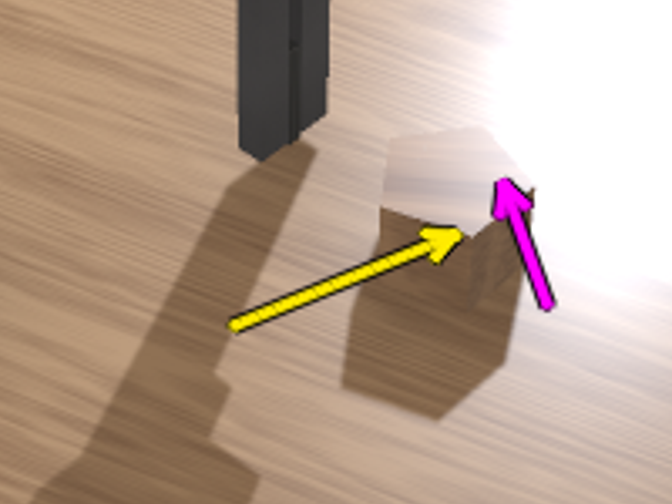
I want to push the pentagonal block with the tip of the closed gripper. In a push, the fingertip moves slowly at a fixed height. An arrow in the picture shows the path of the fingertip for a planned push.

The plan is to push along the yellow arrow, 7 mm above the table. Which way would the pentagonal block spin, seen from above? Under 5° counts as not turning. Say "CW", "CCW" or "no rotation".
no rotation
